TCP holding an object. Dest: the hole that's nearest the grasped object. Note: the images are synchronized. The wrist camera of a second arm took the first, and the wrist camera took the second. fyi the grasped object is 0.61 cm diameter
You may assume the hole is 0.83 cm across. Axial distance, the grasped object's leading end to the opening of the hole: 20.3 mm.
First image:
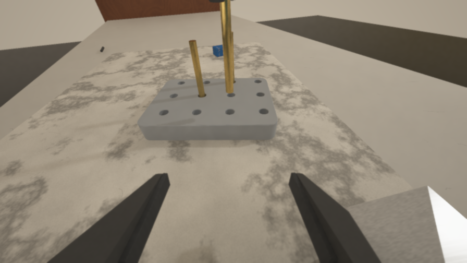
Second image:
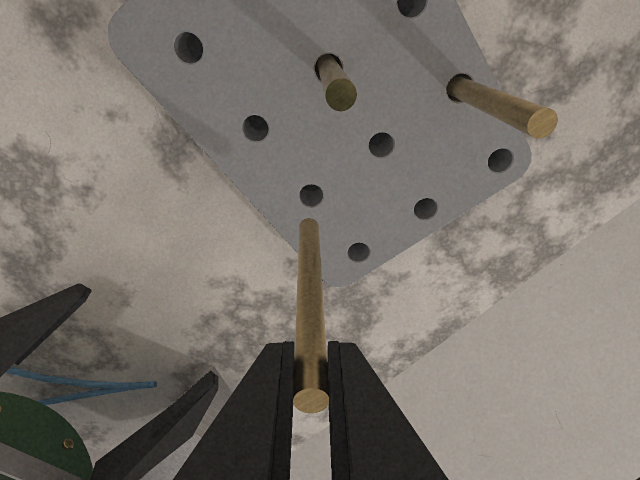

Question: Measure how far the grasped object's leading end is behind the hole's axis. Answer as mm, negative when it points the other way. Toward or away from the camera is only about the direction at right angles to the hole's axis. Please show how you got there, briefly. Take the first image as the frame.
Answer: The first image: tip at (229, 91), hole at (229, 111)
The second image: tip at (309, 227), hole at (311, 195)
Let g be the gap along the axis, d the offset away from the first image's camera, and s the offset to the right in the first image
s ≈ 0.9 mm
In the first image it looks 15.5 mm out along the axis: 0.82 g + 0.57 d = 15.5
In the second image it looks 9.5 mm out along the axis: 0.38 g - 0.6 d + 0.71 s = 9.5
Solving: g = 20.3 mm, d = -1.9 mm
Final answer: -1.9
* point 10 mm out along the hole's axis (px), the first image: (229, 101)
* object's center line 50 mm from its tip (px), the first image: (225, 12)
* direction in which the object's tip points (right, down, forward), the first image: [0.03, 0.74, 0.67]
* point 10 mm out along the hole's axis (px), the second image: (311, 207)
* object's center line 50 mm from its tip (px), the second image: (310, 341)
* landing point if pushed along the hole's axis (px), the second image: (308, 201)
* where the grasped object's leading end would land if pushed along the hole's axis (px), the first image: (230, 112)
